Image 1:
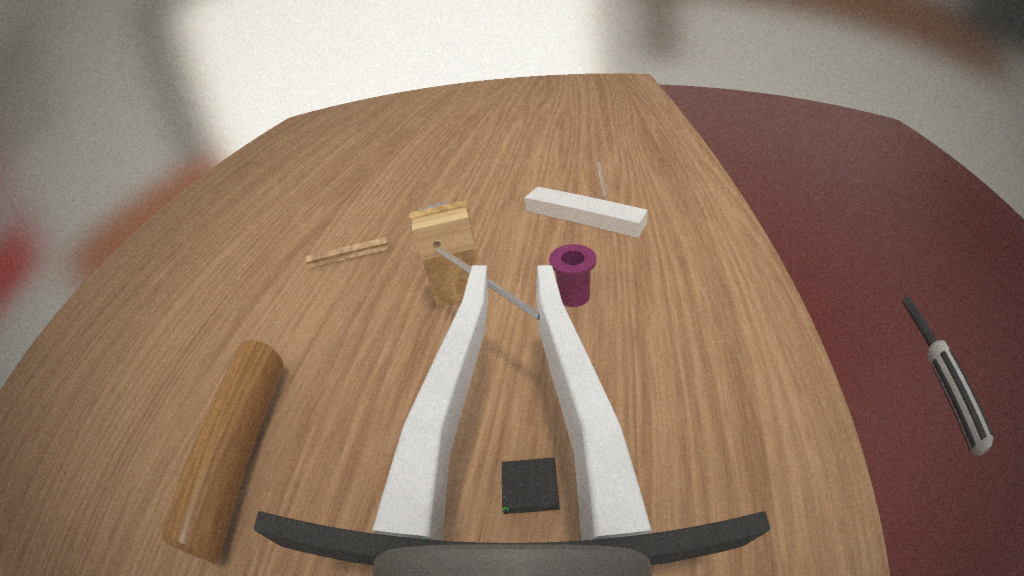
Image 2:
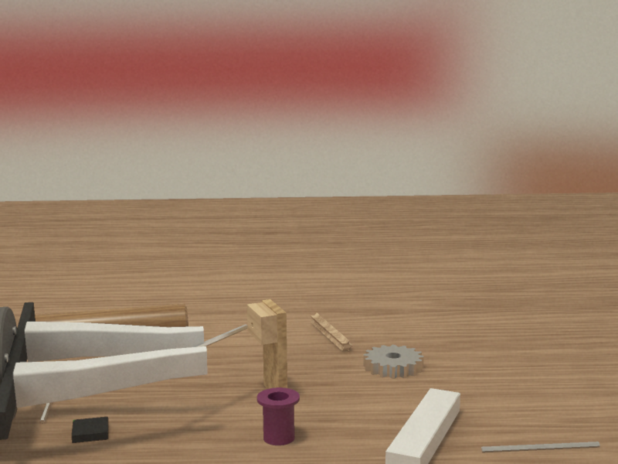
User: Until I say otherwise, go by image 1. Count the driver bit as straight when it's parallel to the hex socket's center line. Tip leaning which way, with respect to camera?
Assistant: Away from the camera.
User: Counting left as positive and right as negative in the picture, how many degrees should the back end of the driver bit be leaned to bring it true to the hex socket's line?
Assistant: 30°
